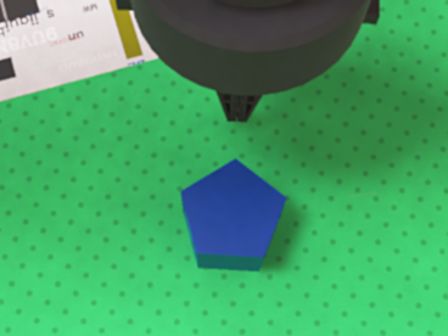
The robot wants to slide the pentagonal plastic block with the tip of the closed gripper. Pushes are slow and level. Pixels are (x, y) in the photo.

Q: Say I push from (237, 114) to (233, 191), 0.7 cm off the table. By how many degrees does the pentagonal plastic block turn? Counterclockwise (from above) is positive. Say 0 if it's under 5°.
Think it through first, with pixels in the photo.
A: In the photo, it goes mostly down.
The center of mass is at (231, 220). Projected to the push's height, it's at (231, 225).
The push's line passes through the center of mass.
Pushing down, through the center of mass, slides it with almost no turn.
Answer: 0
